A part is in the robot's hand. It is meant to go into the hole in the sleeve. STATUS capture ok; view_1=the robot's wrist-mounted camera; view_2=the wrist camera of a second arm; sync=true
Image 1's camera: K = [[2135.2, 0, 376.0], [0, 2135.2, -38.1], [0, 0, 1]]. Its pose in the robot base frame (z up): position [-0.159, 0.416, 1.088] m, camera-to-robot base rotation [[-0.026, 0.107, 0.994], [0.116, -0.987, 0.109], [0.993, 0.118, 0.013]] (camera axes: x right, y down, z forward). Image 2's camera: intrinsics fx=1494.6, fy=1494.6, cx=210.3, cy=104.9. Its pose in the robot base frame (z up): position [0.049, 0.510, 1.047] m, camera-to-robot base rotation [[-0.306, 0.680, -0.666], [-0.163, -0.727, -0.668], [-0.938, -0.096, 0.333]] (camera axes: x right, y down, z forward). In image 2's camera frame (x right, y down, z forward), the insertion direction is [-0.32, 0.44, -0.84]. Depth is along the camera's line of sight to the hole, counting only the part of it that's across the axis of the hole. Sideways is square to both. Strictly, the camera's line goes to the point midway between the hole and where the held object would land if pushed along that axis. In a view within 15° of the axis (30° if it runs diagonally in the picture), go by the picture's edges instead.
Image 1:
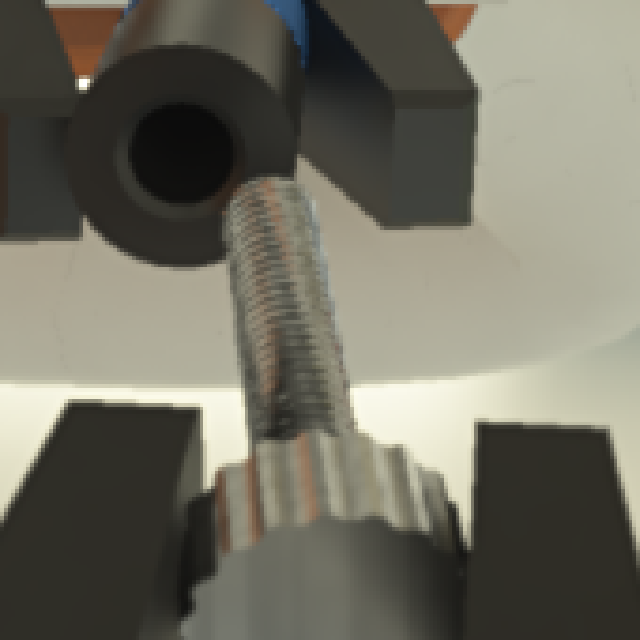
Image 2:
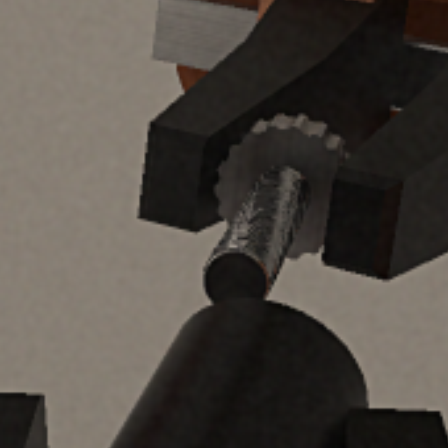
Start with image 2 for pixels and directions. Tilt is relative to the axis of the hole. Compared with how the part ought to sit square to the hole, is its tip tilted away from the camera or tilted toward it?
Toward it

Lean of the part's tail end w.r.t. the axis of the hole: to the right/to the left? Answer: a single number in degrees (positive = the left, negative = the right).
1

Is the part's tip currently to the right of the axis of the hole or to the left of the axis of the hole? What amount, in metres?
0.0061 m left
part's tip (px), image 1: (269, 215)
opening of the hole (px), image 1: (180, 157)
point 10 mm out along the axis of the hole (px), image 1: (168, 201)
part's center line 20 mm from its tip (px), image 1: (300, 421)
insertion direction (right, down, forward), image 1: [-0.01, -0.19, 0.98]
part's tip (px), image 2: (235, 282)
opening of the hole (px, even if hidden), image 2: (267, 385)
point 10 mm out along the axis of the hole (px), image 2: (302, 312)
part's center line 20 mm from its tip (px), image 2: (269, 218)
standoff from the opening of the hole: 0.0122 m
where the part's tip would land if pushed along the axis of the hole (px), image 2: (187, 367)
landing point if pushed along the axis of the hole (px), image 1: (276, 160)

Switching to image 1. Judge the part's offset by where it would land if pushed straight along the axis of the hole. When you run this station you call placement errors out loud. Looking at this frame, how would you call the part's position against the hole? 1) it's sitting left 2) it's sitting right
2

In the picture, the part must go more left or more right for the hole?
More left

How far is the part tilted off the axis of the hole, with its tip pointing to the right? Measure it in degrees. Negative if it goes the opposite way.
-10

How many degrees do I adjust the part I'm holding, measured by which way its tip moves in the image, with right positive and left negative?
10°
